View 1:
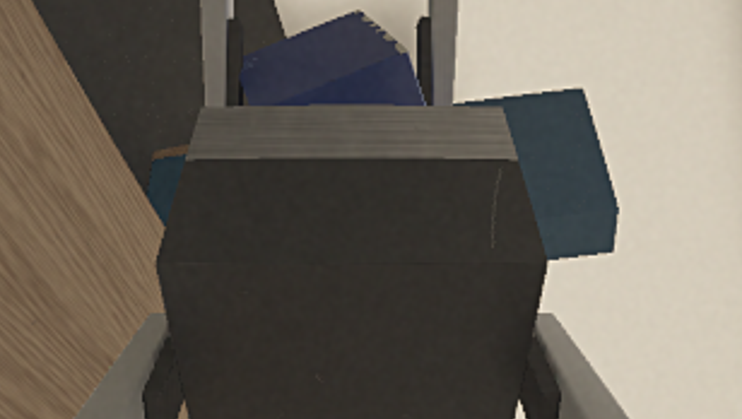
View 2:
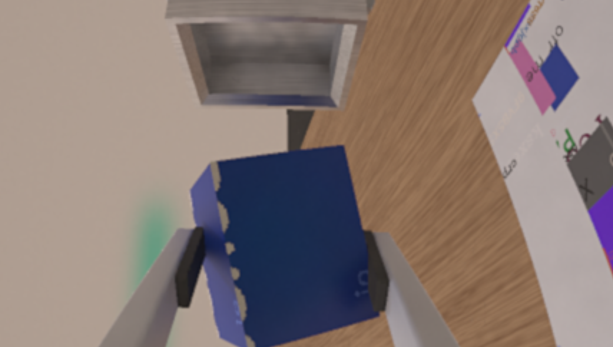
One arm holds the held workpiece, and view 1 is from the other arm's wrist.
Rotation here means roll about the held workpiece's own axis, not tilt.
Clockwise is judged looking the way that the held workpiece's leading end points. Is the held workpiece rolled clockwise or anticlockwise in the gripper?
Clockwise
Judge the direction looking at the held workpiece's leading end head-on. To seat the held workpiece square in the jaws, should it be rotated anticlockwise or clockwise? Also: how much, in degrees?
Clockwise, 19°
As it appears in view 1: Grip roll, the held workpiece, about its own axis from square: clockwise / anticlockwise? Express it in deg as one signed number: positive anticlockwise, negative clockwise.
19
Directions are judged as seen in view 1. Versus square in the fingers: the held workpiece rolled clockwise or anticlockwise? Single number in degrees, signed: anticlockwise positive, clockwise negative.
19
